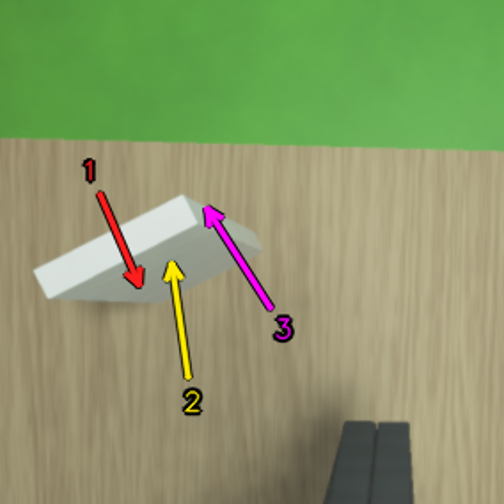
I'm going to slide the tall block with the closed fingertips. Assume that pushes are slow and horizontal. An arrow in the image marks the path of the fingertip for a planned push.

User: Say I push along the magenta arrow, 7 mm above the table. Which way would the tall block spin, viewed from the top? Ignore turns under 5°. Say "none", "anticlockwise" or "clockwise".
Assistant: anticlockwise
